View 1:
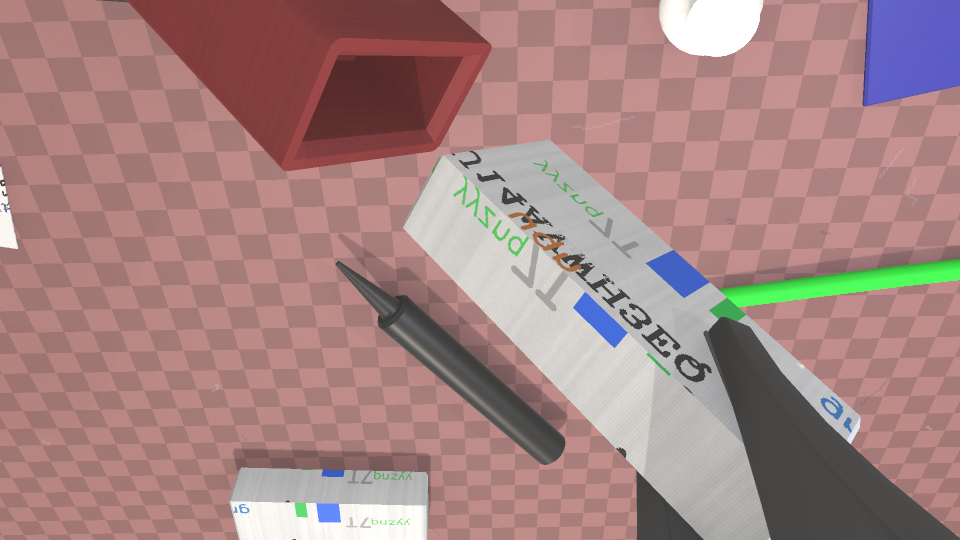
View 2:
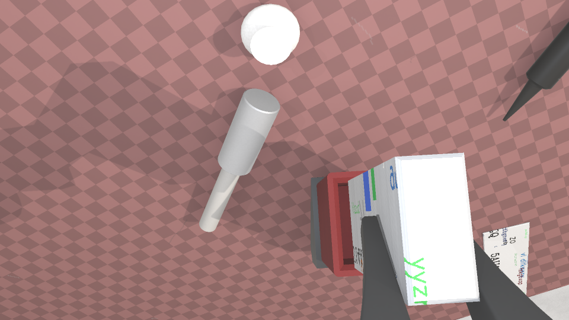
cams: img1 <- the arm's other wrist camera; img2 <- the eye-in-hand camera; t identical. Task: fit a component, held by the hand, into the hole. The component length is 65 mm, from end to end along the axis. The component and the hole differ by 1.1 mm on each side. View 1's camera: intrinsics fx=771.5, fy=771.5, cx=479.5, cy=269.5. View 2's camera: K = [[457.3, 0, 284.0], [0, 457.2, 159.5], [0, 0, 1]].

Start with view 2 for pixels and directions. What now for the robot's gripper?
It's lined up and straight, so push it straight in.
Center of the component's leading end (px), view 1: (477, 177)
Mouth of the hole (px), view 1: (394, 103)
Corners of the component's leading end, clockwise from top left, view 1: (440, 155), (540, 141), (506, 195), (405, 218)
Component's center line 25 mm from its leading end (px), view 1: (588, 283)
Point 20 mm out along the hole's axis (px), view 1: (472, 179)
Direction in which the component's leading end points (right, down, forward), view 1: [-0.67, -0.67, 0.32]
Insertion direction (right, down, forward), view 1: [-0.67, -0.67, 0.32]
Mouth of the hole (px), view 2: (362, 222)
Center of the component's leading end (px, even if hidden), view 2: (371, 222)
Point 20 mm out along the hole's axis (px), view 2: (372, 223)
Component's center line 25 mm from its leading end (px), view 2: (388, 223)
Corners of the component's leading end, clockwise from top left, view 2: (350, 183), (385, 181), (392, 262), (356, 264)
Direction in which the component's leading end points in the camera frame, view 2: [-0.01, 0.12, 0.99]
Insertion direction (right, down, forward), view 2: [-0.01, 0.12, 0.99]
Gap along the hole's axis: 20.4 mm
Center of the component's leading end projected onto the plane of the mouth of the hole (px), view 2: (360, 221)
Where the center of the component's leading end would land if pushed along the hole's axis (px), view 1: (396, 100)
